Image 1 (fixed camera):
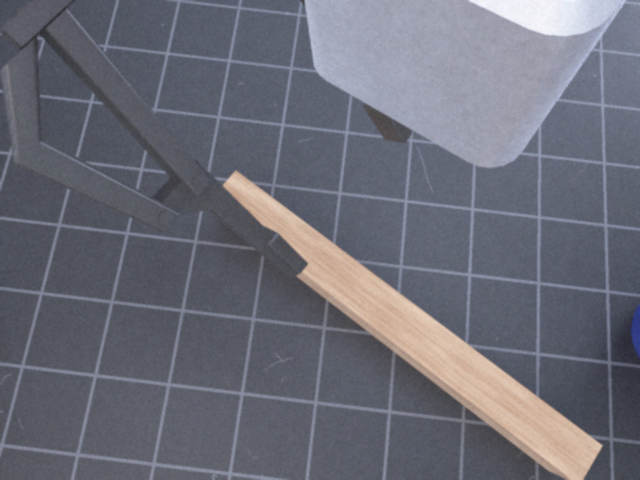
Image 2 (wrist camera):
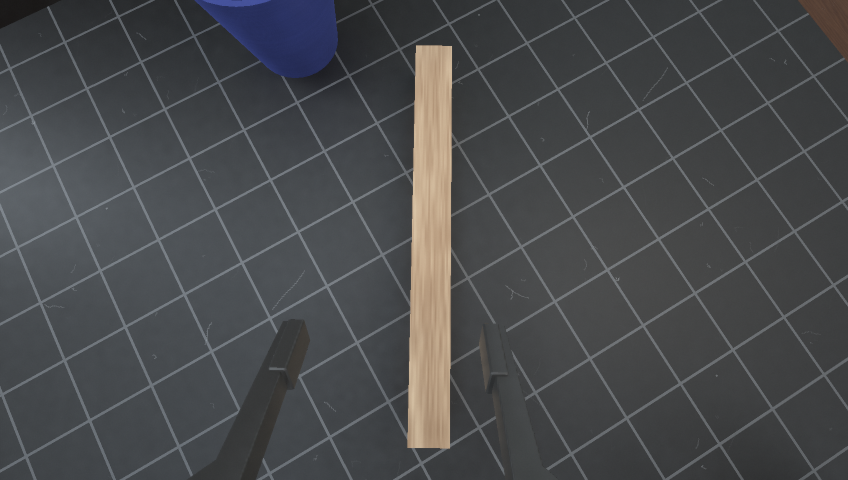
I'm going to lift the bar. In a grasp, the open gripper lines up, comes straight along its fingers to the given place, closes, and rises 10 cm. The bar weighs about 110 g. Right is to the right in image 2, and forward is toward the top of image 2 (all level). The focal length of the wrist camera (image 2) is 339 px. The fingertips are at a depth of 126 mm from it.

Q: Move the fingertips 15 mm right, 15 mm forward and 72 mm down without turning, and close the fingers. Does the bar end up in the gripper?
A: Yes

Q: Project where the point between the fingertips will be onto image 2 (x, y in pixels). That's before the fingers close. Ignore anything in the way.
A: [430, 288]

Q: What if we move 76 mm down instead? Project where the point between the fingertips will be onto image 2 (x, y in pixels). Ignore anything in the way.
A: [404, 314]

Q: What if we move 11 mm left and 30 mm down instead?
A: [376, 323]
